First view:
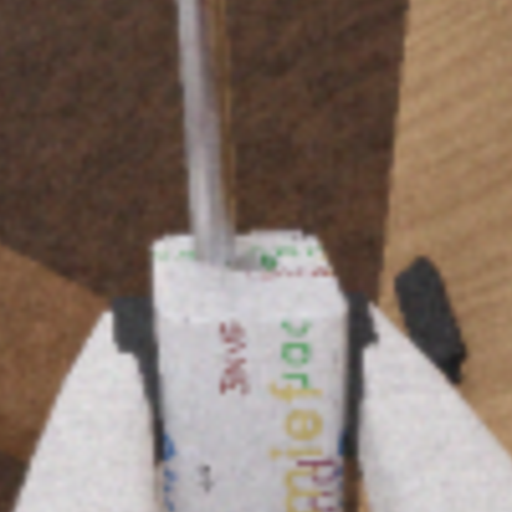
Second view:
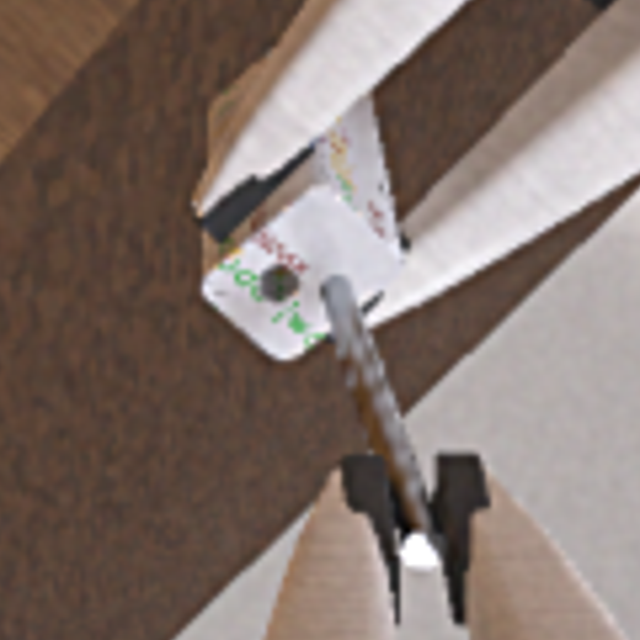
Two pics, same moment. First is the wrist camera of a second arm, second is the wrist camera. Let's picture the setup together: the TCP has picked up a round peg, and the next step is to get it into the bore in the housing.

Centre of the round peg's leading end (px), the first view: [215, 255]
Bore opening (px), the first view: [253, 261]
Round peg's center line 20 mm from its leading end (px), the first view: [207, 106]
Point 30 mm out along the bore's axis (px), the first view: [252, 38]
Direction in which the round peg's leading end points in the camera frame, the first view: [0.10, 0.92, 0.39]
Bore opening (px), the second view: [278, 284]
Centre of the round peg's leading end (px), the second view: [336, 289]
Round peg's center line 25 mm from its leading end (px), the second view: [363, 368]
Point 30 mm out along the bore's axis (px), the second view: [282, 383]
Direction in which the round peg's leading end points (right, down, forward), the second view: [-0.05, -0.49, 0.87]
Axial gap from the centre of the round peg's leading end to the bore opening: 4 mm
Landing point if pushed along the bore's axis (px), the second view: [334, 277]
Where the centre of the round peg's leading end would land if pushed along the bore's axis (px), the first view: [215, 284]

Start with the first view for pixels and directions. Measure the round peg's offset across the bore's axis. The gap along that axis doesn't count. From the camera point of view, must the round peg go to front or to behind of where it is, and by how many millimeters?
To behind, 8 mm

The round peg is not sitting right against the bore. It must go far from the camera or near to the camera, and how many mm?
Far from the camera, by 8 mm.

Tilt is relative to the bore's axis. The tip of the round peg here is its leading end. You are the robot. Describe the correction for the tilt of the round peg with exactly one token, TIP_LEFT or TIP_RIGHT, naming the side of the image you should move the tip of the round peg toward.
TIP_LEFT

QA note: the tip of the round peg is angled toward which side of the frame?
Right

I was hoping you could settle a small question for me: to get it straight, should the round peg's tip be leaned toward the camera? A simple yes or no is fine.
Yes

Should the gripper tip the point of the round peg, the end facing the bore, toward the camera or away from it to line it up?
Toward the camera
